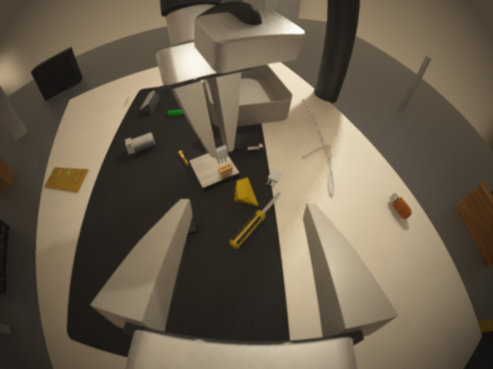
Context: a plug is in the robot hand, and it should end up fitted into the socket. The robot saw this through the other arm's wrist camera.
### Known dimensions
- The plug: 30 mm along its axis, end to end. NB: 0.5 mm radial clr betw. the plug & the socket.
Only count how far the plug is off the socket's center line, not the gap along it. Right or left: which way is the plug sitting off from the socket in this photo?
left

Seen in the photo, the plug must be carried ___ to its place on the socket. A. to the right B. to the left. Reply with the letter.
A

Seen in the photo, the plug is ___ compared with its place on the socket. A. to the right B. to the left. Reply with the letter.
B
